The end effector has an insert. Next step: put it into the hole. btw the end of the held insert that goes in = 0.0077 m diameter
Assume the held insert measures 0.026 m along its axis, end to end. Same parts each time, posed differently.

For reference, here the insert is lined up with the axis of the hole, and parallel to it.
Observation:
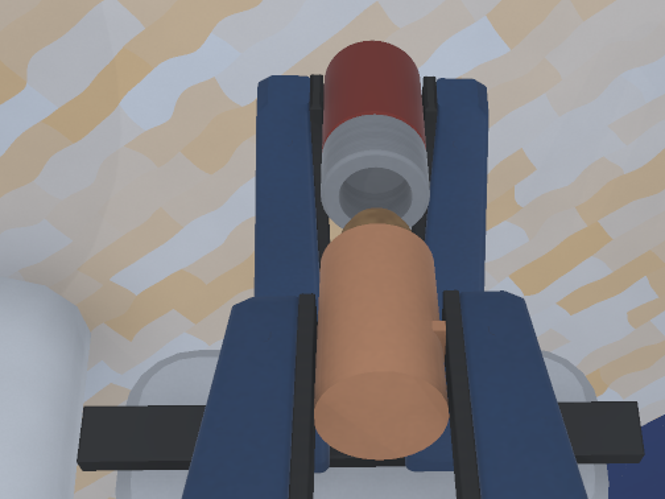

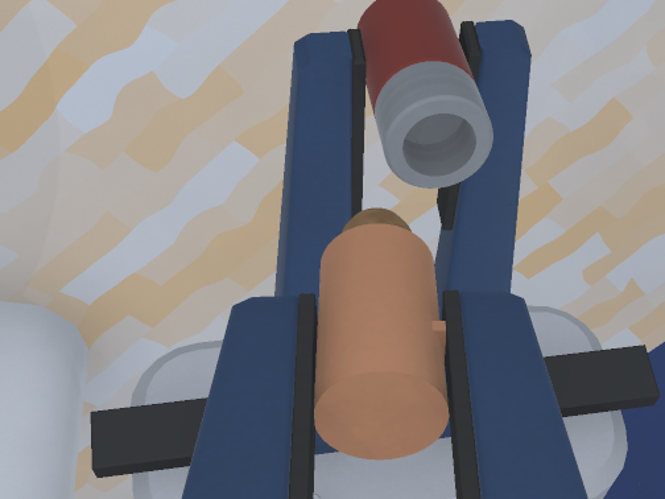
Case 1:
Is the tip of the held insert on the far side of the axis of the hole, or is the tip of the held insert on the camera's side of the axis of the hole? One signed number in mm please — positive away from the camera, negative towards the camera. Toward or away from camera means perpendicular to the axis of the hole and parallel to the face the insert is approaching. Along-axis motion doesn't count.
+4
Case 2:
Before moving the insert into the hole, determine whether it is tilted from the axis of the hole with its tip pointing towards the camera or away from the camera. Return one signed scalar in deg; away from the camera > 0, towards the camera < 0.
+2
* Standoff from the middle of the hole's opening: 6 mm

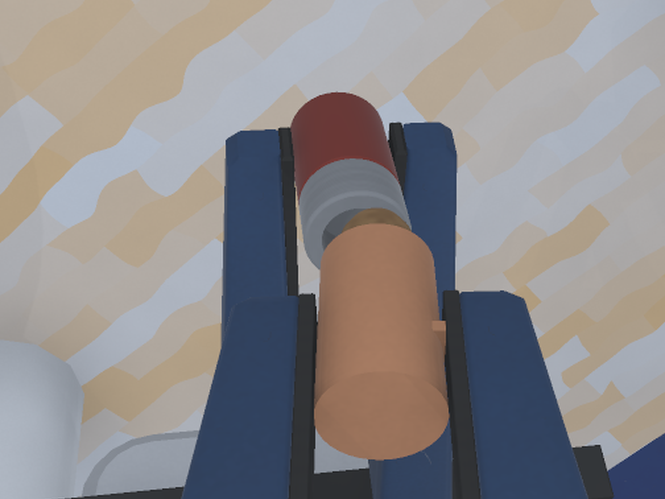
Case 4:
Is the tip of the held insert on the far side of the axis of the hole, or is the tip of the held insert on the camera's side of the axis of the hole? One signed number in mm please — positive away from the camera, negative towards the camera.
-3
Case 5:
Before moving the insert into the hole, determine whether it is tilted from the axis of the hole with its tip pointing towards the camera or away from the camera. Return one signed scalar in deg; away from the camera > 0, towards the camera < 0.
-4
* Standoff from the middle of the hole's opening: 3 mm

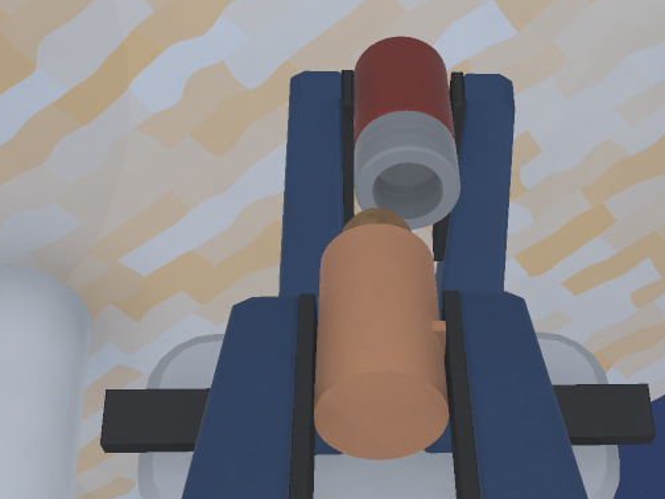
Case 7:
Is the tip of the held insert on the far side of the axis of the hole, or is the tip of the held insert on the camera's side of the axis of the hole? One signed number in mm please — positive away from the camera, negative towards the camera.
-2
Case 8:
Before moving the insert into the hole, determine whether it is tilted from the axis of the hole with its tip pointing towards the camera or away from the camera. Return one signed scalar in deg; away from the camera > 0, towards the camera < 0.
+1
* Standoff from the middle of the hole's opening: 9 mm

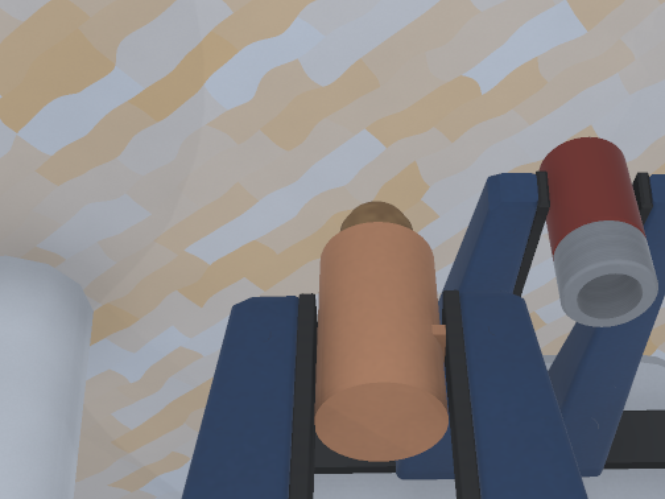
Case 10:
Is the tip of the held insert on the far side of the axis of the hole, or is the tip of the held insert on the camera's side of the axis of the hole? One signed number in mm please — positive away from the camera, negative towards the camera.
-21
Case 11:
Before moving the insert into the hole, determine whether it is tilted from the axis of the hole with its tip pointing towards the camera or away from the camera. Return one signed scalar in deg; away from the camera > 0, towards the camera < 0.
0
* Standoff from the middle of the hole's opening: 4 mm

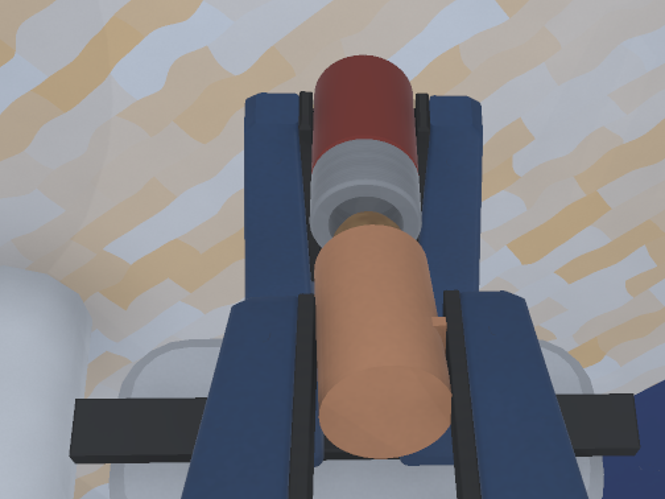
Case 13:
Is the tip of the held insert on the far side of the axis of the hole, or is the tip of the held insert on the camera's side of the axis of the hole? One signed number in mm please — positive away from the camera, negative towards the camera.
0
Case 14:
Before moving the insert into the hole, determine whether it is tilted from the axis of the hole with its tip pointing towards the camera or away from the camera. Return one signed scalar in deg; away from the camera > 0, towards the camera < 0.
+5
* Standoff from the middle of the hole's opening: 1 mm

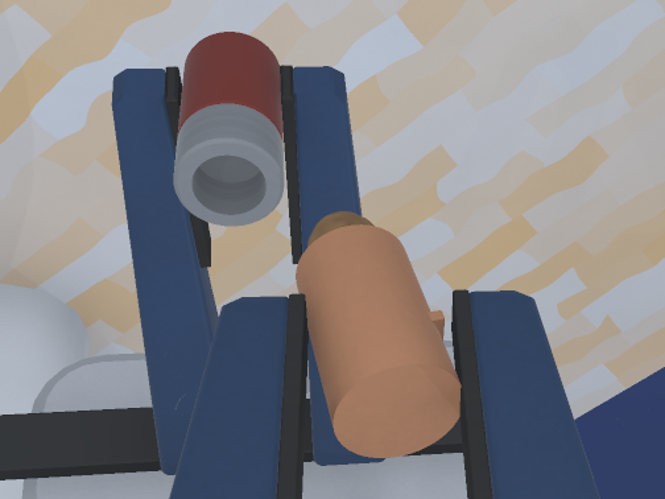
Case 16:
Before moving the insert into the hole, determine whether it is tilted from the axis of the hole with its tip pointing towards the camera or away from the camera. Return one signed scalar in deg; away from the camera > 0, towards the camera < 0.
+1
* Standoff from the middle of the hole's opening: 9 mm

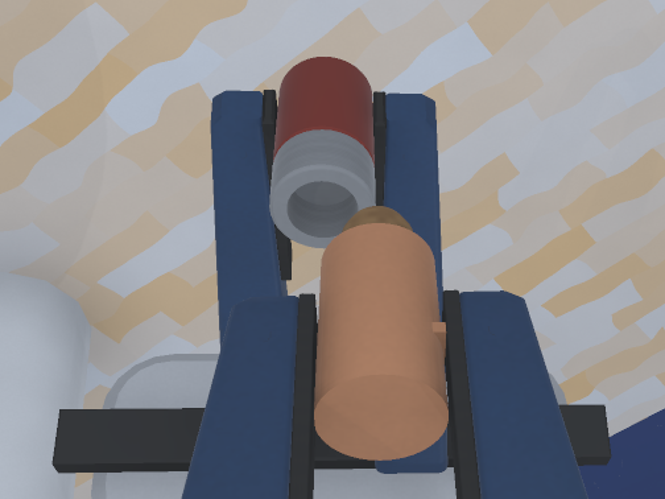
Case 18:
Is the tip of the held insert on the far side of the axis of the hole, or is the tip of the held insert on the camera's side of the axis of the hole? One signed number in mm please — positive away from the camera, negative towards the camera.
-4
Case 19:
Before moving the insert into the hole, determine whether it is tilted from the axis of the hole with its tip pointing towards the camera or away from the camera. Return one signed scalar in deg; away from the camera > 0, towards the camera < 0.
-1
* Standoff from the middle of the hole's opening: 8 mm
